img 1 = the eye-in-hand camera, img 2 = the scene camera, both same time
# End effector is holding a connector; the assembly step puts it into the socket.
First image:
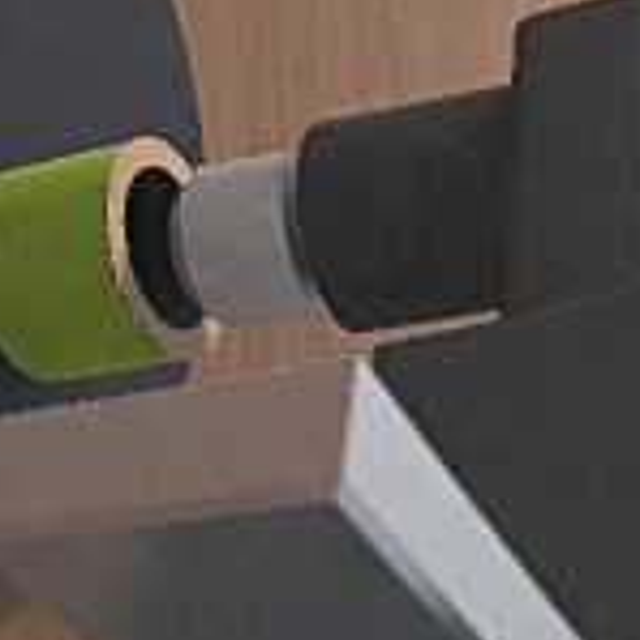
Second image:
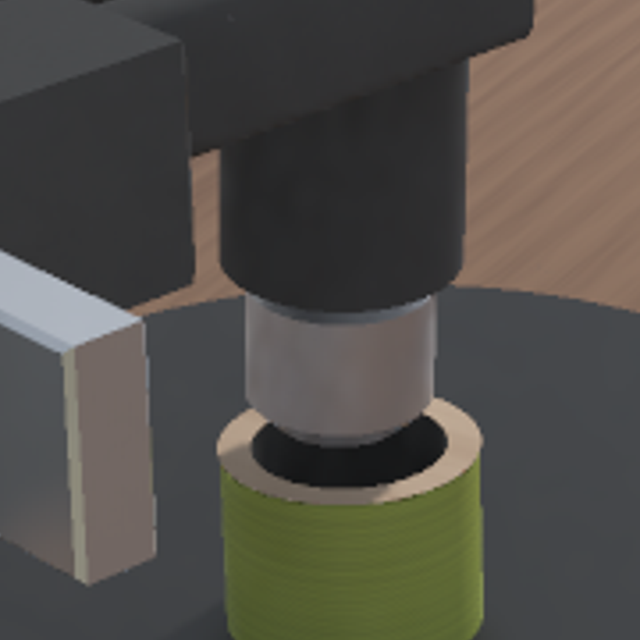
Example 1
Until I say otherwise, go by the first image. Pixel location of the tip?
(195, 250)
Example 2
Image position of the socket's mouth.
(169, 248)
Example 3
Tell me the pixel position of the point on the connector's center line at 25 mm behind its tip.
(459, 206)
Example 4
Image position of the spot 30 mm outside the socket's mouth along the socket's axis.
(474, 178)
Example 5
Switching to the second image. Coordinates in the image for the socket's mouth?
(349, 444)
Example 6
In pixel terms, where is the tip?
(338, 414)
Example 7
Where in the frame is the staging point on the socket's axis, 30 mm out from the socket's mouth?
(336, 91)
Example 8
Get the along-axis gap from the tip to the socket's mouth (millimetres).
3.0 mm
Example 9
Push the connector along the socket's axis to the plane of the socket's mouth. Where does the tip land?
(340, 448)
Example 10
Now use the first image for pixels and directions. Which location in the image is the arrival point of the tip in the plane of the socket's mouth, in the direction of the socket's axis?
(167, 256)
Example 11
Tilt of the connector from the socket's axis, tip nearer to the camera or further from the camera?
nearer
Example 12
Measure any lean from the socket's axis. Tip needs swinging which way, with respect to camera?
Away from the camera.
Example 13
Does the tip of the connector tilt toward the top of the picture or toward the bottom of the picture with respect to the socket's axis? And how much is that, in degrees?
up, 3°
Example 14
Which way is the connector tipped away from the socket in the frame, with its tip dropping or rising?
rising
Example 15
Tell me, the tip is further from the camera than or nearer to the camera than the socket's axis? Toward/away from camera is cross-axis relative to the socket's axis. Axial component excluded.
nearer
